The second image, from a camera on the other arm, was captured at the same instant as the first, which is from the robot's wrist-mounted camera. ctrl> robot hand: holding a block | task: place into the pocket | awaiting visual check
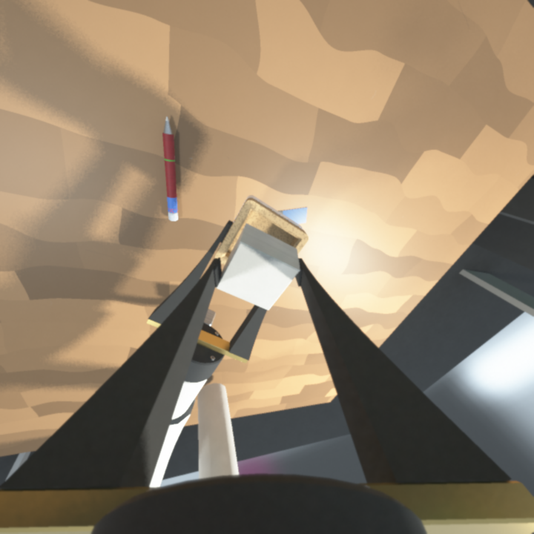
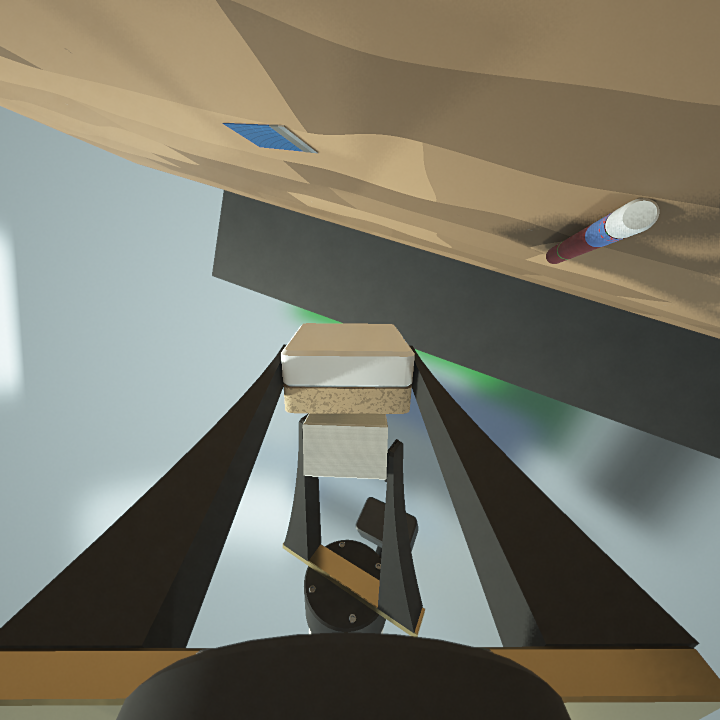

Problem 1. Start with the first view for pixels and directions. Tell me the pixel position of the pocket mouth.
(261, 248)
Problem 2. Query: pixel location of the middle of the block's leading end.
(259, 257)
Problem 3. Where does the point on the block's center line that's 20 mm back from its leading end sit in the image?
(257, 271)
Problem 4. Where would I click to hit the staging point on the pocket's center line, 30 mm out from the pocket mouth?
(261, 263)
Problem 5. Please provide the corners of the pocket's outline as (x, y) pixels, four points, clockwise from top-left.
(251, 210), (299, 239), (269, 280), (224, 256)
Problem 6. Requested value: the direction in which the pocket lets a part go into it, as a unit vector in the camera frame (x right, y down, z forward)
[-0.01, -0.44, 0.90]
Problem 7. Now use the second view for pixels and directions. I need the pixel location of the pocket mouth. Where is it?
(347, 386)
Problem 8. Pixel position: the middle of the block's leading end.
(348, 409)
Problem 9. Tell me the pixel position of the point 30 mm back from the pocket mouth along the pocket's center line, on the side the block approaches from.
(347, 430)
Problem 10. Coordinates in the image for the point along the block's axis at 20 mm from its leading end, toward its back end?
(347, 441)
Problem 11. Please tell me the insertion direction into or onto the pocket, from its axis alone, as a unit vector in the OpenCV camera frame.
[0.01, -0.94, -0.33]
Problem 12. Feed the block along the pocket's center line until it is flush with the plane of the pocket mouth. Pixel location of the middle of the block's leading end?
(348, 388)
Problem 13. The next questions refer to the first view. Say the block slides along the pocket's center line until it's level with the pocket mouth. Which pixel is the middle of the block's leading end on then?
(259, 250)
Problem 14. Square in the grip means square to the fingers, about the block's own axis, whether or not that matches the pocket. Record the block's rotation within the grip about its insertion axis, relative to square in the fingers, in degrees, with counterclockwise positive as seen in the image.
-27°
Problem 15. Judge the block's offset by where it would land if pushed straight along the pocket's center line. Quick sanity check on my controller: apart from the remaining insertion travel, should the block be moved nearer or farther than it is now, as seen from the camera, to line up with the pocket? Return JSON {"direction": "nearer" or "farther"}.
{"direction": "nearer"}
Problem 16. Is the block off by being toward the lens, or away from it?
Away from the lens, 2.2 mm.
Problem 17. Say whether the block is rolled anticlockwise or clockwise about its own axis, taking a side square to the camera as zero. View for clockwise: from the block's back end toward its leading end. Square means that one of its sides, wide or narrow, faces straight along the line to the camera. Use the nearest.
Clockwise
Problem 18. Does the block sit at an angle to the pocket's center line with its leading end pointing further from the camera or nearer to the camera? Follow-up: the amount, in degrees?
8 degrees nearer
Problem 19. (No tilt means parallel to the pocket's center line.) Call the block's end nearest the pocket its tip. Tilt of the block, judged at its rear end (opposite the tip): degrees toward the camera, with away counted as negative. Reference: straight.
-8°
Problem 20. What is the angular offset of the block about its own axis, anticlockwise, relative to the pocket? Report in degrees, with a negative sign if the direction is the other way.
4
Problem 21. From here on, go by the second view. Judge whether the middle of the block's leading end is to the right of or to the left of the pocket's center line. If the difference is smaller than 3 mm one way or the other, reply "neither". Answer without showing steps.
neither
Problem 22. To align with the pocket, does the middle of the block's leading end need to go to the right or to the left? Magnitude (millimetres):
0.3 mm left
